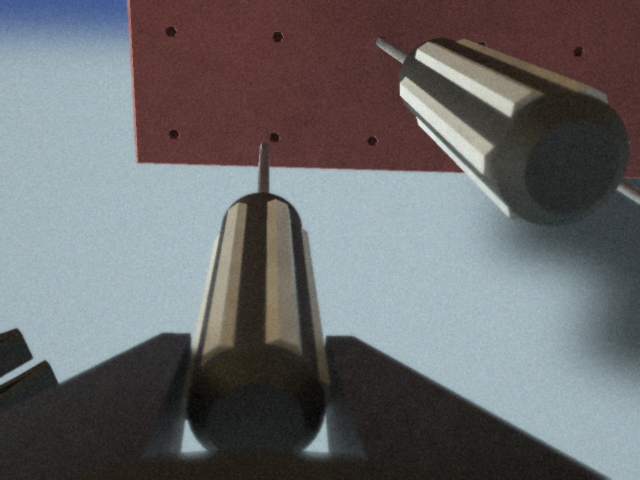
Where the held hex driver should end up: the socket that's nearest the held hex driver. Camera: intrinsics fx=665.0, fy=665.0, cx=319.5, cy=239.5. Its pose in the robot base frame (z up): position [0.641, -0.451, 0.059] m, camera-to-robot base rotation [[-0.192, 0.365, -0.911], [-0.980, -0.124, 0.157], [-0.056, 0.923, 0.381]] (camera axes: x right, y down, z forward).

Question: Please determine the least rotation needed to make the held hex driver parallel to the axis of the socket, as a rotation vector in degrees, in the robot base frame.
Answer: [0, -1, -1]
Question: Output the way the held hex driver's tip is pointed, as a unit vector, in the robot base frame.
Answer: [-0.97, 0.26, 0.02]
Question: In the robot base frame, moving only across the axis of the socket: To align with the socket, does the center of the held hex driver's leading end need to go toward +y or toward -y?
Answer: -y
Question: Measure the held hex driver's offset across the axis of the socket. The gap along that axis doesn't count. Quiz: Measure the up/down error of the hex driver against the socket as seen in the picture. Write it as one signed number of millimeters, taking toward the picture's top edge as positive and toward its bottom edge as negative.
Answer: -1.4 mm
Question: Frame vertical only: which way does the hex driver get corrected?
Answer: Toward the top
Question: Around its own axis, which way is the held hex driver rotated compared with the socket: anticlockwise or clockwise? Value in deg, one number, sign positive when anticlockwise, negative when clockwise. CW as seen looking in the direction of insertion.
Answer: -0.3
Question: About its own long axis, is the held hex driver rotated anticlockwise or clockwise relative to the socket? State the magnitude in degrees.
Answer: clockwise, 0.3°
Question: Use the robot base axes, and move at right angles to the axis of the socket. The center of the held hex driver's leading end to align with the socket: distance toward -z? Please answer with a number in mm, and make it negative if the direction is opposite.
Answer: 1.6
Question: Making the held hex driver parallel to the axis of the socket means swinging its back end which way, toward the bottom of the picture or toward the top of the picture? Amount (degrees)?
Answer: down, 1.1°
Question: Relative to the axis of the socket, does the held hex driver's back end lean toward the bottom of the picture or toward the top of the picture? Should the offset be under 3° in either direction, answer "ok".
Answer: ok
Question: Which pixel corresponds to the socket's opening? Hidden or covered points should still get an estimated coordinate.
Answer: [274, 137]
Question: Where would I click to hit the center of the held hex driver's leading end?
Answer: [264, 146]
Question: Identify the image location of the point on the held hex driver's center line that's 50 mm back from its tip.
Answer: [263, 188]
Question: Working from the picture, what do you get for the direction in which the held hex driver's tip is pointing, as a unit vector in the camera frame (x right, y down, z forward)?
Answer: [-0.07, -0.37, 0.93]
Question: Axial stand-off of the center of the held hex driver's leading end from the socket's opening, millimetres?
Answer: Hard to tell when looking along the axis: probably 0 to 21 mm. A look from the side would help.
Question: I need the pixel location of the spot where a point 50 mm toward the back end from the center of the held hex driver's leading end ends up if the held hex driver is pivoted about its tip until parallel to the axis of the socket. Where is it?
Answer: [265, 191]
